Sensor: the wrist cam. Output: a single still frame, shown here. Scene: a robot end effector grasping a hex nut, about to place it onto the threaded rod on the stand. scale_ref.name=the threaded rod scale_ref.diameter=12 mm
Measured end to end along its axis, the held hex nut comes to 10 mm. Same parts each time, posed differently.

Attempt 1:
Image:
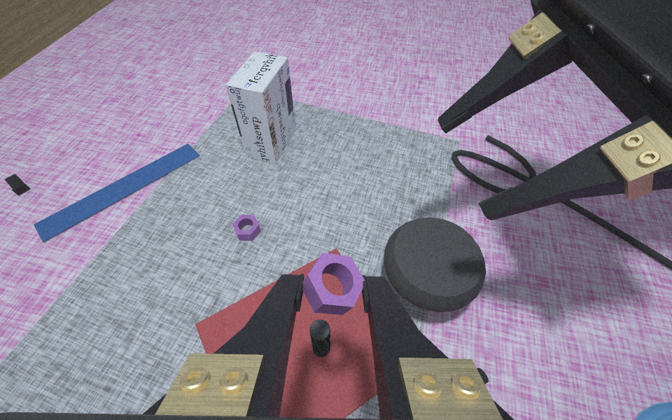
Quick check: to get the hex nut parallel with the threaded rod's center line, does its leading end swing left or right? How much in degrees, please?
right, 20 degrees
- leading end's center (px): [328, 288]
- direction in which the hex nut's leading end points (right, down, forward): [-0.36, 0.53, 0.77]

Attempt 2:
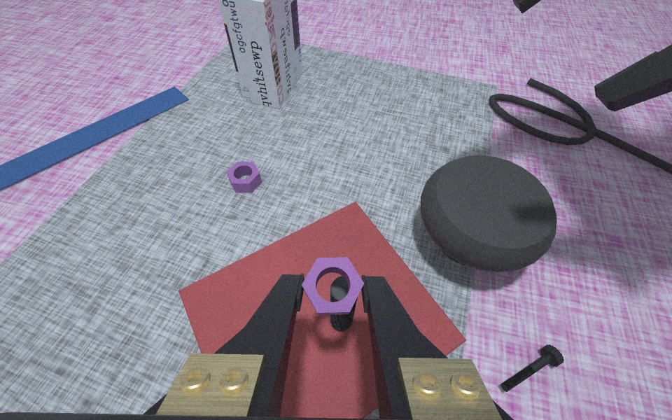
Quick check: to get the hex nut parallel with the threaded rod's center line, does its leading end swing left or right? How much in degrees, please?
right, 1 degree
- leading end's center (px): [332, 288]
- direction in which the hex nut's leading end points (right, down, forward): [-0.03, 0.37, 0.93]

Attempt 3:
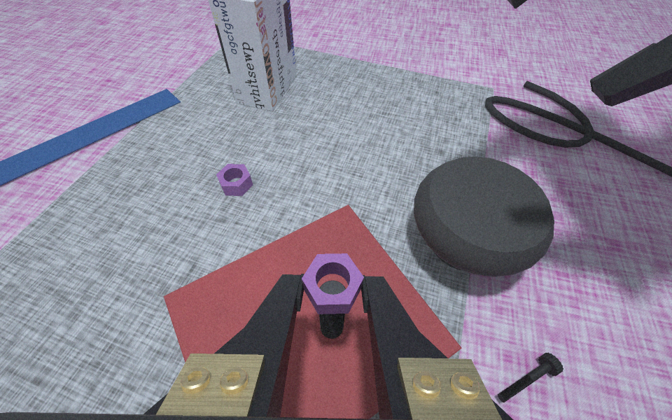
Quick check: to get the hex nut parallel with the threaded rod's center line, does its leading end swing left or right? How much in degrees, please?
0 degrees
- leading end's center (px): [332, 288]
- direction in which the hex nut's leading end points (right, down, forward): [-0.02, 0.58, 0.81]

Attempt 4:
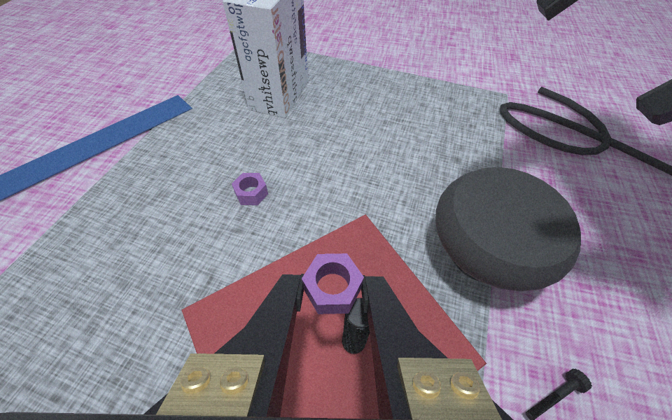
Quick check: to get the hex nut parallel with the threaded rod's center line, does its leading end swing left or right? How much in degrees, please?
0 degrees
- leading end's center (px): [332, 288]
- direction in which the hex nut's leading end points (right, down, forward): [-0.02, 0.58, 0.81]

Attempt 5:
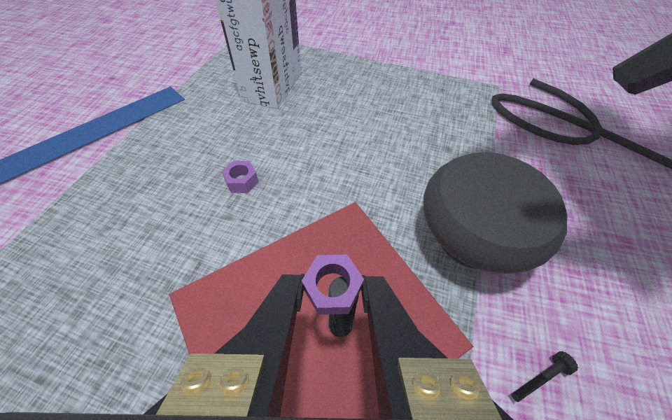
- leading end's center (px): [332, 288]
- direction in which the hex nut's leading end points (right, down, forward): [-0.02, 0.51, 0.86]

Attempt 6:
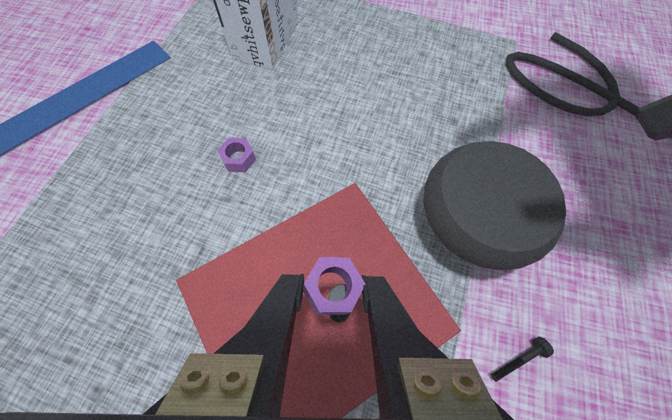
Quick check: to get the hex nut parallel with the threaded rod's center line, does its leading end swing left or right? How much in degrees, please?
right, 9 degrees
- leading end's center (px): [330, 288]
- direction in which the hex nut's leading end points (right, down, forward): [-0.17, 0.38, 0.91]

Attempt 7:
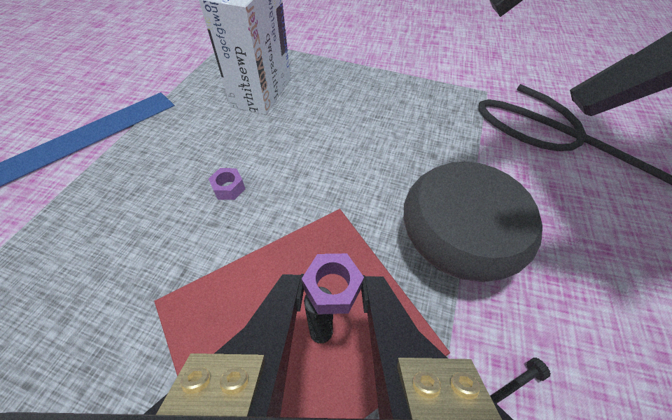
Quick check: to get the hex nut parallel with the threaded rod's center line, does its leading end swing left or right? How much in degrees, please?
0 degrees
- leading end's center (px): [332, 288]
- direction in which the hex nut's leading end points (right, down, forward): [-0.02, 0.58, 0.81]

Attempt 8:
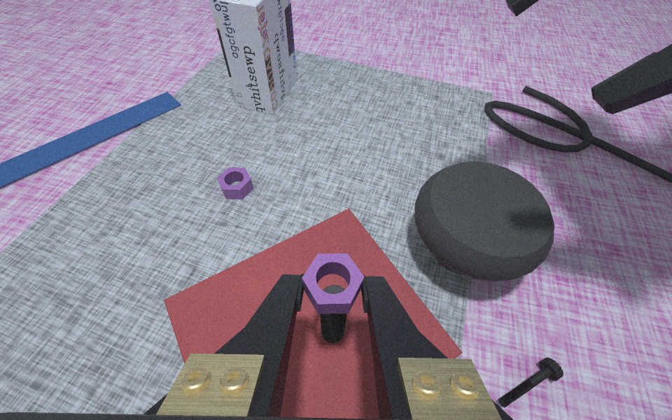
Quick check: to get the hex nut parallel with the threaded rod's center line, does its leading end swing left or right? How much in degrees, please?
right, 1 degree
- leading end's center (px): [332, 288]
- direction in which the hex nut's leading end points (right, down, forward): [-0.03, 0.59, 0.80]
